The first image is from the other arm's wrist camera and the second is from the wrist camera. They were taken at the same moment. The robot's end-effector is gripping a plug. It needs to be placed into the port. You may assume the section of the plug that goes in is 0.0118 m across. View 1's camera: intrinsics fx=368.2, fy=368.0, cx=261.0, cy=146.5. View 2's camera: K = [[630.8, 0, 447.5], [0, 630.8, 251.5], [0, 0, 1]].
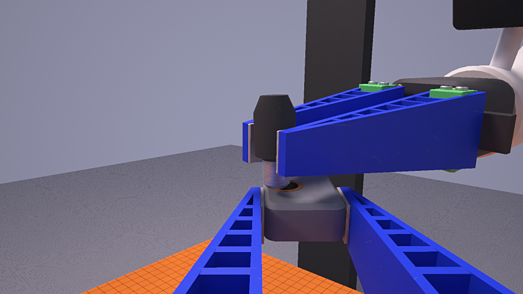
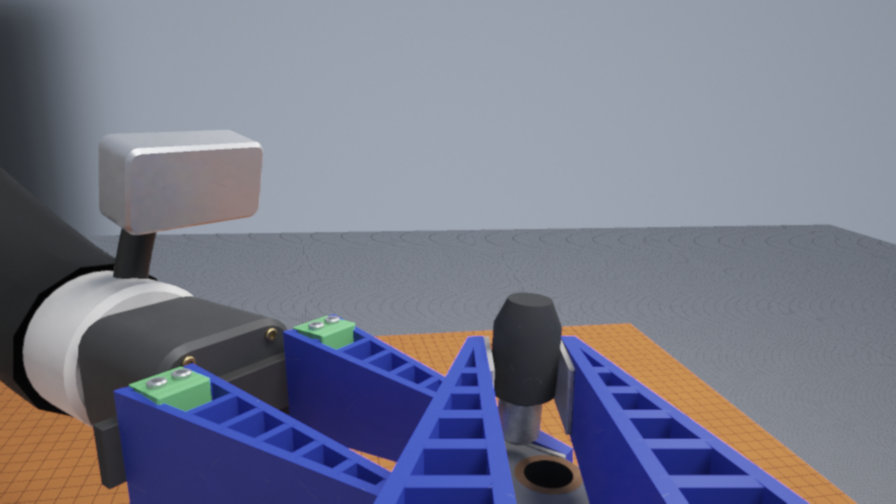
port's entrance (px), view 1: (285, 185)
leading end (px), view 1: (276, 186)
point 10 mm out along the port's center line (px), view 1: (285, 164)
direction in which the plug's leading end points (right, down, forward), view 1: [0.03, 0.98, 0.19]
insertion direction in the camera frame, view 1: [0.00, 0.97, 0.22]
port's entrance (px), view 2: (548, 473)
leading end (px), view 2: (517, 437)
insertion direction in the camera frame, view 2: [-0.01, 0.97, 0.24]
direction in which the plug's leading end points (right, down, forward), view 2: [-0.06, 0.97, 0.23]
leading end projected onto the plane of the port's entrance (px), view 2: (516, 450)
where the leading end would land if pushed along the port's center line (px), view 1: (276, 194)
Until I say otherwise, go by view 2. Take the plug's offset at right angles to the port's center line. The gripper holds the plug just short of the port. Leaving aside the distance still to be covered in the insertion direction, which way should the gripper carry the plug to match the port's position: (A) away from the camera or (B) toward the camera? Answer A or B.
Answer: B
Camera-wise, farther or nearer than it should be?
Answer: Farther
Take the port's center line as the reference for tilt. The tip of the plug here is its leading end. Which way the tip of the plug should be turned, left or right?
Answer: It should be turned to the right.
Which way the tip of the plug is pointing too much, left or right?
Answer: It points too much to the left.
